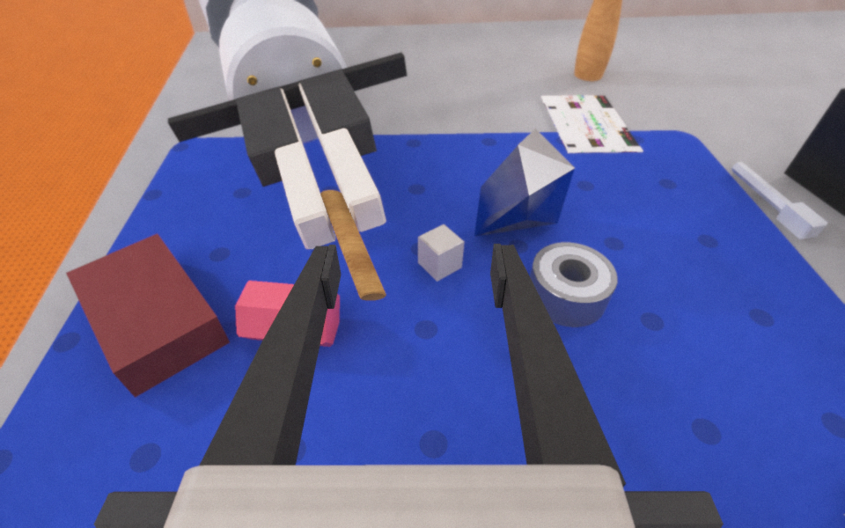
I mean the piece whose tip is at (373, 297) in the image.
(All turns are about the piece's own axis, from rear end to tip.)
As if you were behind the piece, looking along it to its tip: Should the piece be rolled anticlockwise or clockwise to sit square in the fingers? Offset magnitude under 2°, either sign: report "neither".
clockwise

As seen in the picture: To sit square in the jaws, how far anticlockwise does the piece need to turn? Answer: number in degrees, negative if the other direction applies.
27

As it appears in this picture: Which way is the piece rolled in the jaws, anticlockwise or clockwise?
clockwise

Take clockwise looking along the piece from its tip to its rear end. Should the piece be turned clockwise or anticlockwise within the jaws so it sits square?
anticlockwise
